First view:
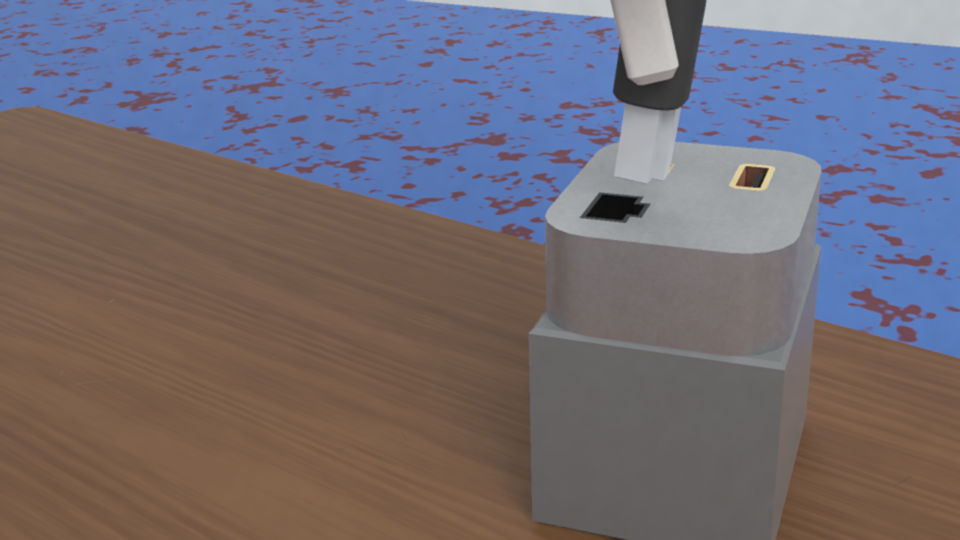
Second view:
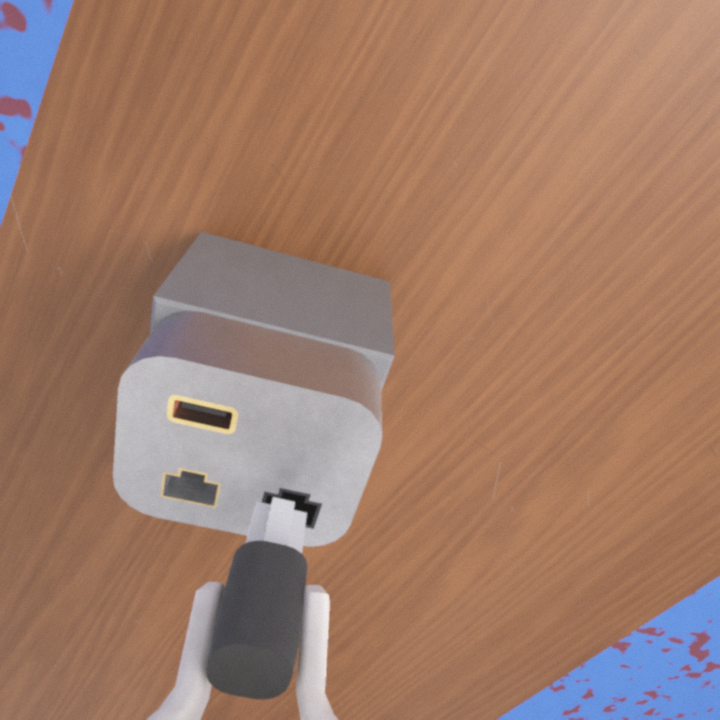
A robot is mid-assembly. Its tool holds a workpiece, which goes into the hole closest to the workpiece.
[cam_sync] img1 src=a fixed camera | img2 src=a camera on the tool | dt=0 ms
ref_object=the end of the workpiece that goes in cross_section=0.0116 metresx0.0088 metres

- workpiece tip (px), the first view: (638, 171)
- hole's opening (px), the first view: (612, 207)
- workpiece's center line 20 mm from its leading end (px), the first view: (655, 71)
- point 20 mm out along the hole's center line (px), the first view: (613, 107)
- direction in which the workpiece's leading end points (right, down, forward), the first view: [-0.09, 0.89, 0.45]
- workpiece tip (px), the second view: (278, 517)
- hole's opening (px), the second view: (289, 510)
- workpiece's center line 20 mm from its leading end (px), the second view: (266, 585)
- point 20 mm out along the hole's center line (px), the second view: (278, 580)
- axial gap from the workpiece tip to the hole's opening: 6.9 mm
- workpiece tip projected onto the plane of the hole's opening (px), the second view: (282, 495)
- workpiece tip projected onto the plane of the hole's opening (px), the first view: (637, 204)

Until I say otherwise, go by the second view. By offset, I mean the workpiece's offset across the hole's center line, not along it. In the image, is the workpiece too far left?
Yes

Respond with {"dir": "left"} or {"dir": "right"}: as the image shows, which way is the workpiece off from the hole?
{"dir": "left"}

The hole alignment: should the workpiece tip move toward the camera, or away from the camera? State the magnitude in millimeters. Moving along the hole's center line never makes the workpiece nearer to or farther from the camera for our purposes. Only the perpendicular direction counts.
away, 4.6 mm

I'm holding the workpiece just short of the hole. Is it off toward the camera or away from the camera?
It's off toward the camera.

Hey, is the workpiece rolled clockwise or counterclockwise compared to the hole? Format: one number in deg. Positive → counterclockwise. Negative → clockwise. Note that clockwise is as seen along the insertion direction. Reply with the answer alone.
-0.8

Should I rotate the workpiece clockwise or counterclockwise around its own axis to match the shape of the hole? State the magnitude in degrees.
counterclockwise, 0.8 degrees

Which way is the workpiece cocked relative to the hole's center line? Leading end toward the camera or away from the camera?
away

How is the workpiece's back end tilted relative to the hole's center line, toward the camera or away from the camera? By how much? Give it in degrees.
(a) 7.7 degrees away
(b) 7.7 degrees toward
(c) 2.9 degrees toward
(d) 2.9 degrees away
b

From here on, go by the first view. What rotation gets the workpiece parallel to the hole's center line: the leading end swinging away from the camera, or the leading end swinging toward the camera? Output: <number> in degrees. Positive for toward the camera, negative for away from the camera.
1.2
